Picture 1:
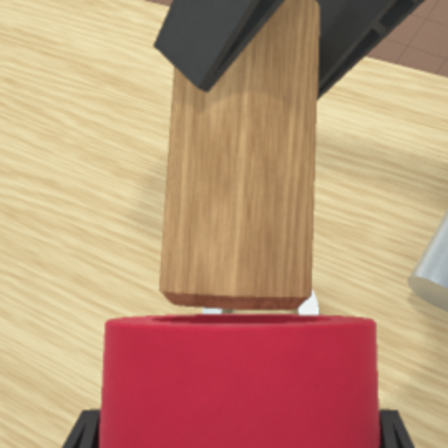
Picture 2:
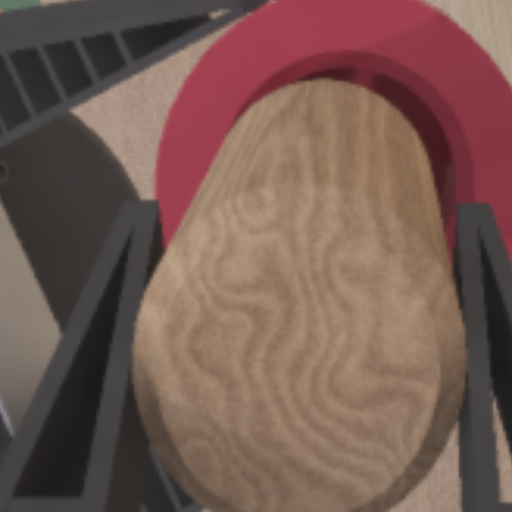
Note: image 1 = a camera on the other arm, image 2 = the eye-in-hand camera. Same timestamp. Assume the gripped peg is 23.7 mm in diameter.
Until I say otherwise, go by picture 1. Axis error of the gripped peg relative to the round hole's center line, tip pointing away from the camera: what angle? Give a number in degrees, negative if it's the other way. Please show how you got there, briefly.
If it were straight, the gripped peg would be seen about 88° from end-on
It's seen about 87° from end-on
Its back end leans 88 - 87 = 1° toward the camera, so its tip points away from the camera
So: 1
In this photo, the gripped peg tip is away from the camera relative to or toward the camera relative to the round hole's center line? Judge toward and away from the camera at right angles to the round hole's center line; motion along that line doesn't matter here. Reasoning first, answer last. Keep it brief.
Tip at (234, 305), round hole at (241, 318)
Gap along the axis ≈ 2.1 mm
Pushed straight in, it lands at (234, 319)
Its miss has a component of 0.7 px toward the camera
Scale that way ≈ 0.31 px/mm
Offset = 0.7 / 0.31 = 2.3 mm
So: toward
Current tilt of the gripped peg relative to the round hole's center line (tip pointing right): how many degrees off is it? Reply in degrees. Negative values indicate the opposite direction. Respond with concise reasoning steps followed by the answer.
Tip at (234, 305)
30 mm back along its center line: (243, 117)
If it were straight, that would be at (236, 118)
The difference has a component of 7.2 px right
At about 6.12 px/mm, that's 7.2 / 6.12 = 1.2 mm
Its back end leans asin(1.2 / 30) = 2° that way, so its tip points left
So: -2
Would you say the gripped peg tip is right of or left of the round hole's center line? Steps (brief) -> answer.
Tip at (234, 305), round hole at (241, 318)
Gap along the axis ≈ 2.1 mm
Pushed straight in, it lands at (234, 319)
Its miss has a component of 6.7 px left
Scale that way ≈ 6.4 px/mm
Offset = 6.7 / 6.4 = 1.0 mm
So: left
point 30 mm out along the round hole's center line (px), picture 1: (243, 133)
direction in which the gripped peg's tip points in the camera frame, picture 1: [-0.04, 0.98, -0.18]
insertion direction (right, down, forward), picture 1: [0.00, 0.98, -0.20]
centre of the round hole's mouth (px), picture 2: (345, 184)
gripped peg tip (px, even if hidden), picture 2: (323, 190)
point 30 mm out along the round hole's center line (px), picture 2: (340, 250)
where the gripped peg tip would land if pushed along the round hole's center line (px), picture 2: (323, 186)
